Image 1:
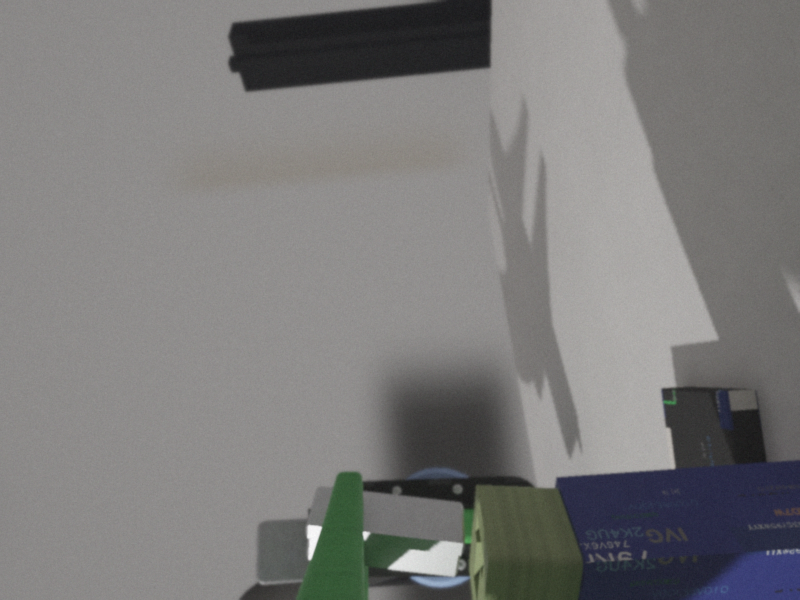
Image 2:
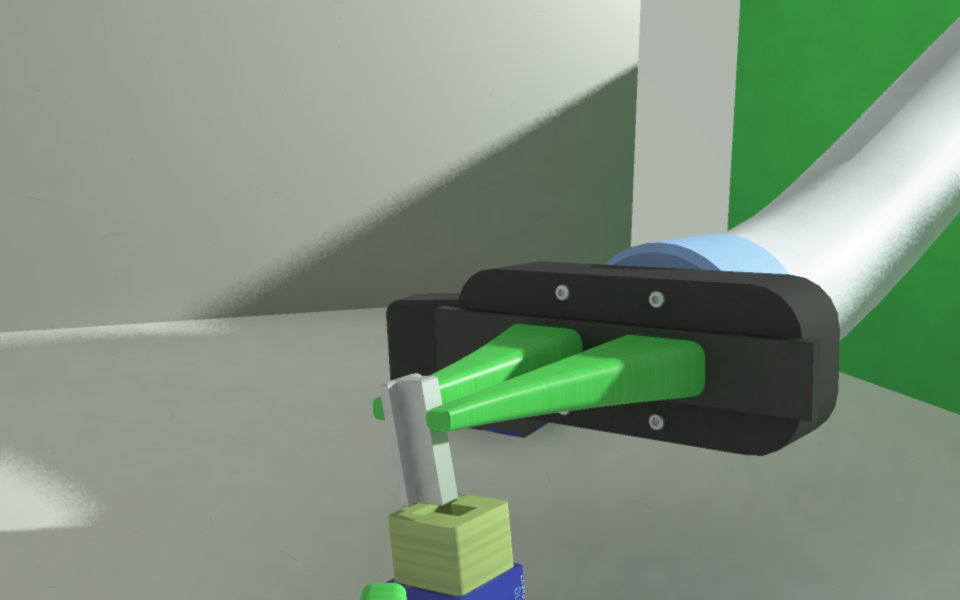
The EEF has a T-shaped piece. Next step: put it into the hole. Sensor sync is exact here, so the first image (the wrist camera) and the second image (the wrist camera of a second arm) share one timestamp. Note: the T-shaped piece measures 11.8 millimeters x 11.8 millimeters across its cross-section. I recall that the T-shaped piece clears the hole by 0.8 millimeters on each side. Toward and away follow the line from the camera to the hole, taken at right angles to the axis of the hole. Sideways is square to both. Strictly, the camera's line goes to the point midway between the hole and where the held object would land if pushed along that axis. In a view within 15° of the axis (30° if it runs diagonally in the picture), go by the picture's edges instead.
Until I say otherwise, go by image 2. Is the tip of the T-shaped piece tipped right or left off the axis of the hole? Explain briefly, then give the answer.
Tip at (433, 501)
30 mm back along its center line: (413, 383)
If it were straight, that would be at (422, 383)
The difference has a component of 8.8 px left
At about 4.07 px/mm, that's 8.8 / 4.07 = 2.2 mm
Its rear end leans asin(2.2 / 30) = 4° that way, so its tip points right
So: Right

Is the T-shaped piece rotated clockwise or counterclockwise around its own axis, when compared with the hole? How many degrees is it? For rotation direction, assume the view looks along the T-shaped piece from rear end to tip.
3 degrees clockwise

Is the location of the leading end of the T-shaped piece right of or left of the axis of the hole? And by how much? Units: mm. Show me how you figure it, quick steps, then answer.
Tip at (433, 501), hole at (448, 508)
Gap along the axis ≈ 3.2 mm
Pushed straight in, it lands at (434, 513)
Its miss has a component of 13.6 px left
Scale that way ≈ 3.99 px/mm
Offset = 13.6 / 3.99 = 3.4 mm
So: 3.4 mm left

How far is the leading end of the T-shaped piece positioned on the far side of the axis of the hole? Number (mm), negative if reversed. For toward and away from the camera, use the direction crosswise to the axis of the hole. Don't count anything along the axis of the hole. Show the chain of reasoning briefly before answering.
Image 2: tip at (433, 501), hole at (448, 508)
Image 1: tip at (460, 544), hole at (477, 563)
Let g be the gap along the axis, d the offset away from image 2's camera, and s the offset to the right in image 2
s ≈ -3.4 mm
In image 2 it looks 2.1 mm out along the axis: 0.95 g + 0.3 d = 2.1
In image 1 it looks 3.5 mm out along the axis: 0.99 g - 0.12 d = 3.5
Solving: g = 3.2 mm, d = -3.0 mm
So: -3.0
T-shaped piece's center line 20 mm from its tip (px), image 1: (364, 533)
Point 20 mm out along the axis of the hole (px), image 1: (378, 559)
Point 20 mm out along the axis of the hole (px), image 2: (440, 431)
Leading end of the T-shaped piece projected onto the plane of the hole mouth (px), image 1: (475, 545)

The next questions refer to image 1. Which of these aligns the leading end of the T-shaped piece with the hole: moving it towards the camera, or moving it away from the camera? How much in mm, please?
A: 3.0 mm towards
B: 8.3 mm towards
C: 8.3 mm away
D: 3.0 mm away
A
